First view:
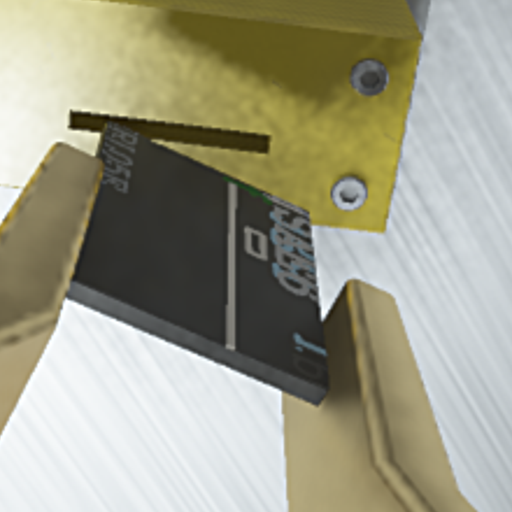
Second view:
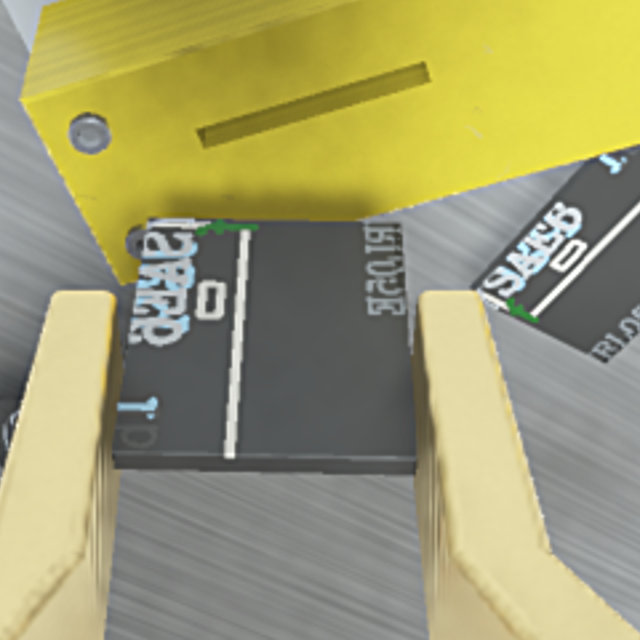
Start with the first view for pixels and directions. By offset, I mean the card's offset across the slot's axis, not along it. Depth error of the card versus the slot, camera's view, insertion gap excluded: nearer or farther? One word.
nearer
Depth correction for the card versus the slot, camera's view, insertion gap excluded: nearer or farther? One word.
farther
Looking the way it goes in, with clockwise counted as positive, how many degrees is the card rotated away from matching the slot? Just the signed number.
+19
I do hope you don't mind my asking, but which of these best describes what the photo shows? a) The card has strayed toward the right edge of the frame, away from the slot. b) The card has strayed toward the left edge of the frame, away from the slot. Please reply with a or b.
a
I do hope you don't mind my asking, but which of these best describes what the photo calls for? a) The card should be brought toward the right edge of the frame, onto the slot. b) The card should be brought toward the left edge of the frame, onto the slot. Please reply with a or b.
b
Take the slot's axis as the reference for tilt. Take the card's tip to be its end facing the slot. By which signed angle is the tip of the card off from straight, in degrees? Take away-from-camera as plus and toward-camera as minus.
-2°
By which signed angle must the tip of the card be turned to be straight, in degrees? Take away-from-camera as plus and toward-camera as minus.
+2°
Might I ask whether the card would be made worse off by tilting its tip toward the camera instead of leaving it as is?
Yes
